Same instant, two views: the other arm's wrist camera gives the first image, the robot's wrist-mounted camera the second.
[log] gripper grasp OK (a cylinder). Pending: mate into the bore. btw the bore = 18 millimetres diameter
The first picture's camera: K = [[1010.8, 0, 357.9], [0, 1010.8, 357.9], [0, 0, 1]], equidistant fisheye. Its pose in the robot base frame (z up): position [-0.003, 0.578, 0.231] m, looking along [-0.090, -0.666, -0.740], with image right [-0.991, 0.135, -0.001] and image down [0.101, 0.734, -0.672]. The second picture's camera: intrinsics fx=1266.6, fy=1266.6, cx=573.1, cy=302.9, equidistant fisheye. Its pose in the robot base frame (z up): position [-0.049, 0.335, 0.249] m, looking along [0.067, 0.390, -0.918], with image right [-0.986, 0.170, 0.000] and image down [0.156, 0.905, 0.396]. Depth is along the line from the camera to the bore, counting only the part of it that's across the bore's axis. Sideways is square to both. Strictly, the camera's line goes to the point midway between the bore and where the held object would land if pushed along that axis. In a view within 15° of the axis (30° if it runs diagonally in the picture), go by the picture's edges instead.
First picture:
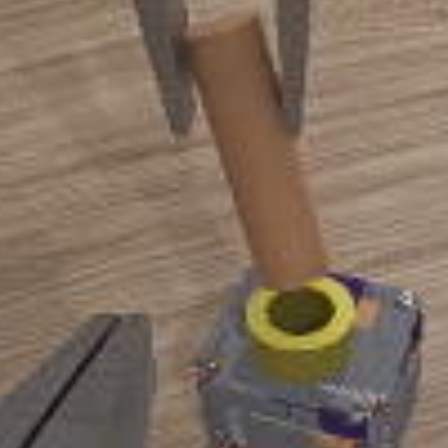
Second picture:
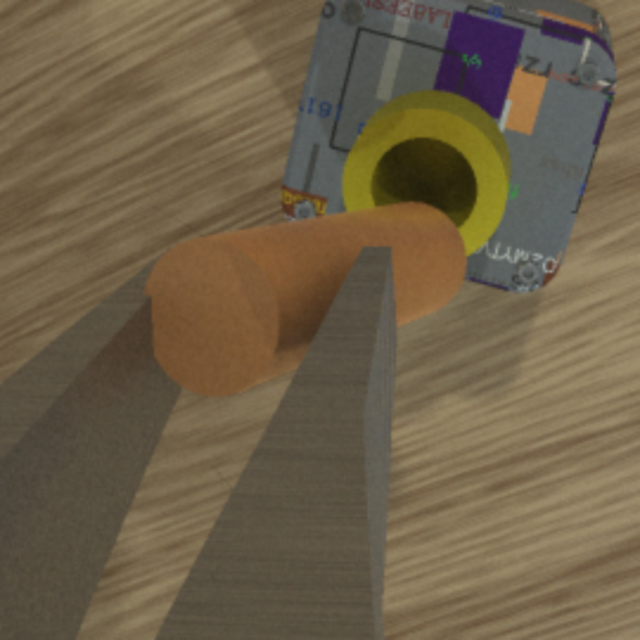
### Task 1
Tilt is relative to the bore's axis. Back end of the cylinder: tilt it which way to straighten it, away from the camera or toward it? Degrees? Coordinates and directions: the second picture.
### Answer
Away from the camera, 9°
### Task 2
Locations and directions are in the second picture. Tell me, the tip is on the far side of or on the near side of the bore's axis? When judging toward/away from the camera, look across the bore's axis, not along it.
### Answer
Far side
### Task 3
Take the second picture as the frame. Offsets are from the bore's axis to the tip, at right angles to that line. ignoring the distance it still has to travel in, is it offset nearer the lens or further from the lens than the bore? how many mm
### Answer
further from the lens, 5.1 mm
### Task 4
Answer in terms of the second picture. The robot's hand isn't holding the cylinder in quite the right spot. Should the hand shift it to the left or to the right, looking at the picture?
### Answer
It should shift it to the left.
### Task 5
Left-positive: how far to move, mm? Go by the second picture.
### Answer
1.9 mm
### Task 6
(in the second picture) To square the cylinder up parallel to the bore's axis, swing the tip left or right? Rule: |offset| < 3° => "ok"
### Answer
Left
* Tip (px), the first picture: (295, 272)
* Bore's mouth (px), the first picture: (300, 310)
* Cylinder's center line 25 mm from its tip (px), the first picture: (266, 178)
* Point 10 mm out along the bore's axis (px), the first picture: (298, 281)
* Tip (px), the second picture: (412, 258)
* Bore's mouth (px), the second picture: (424, 189)
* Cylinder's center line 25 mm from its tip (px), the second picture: (346, 277)
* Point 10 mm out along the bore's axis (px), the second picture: (417, 208)
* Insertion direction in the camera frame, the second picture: [0.00, -0.40, 0.92]
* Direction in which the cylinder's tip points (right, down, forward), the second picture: [0.24, -0.14, 0.96]
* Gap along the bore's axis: 18.2 mm
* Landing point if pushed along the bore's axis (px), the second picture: (425, 219)
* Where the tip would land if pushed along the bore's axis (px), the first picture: (298, 325)
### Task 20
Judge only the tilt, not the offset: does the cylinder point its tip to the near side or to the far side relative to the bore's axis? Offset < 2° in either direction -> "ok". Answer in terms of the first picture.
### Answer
Near side
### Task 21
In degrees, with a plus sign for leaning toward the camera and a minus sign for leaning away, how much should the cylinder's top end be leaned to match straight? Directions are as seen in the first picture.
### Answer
+17°
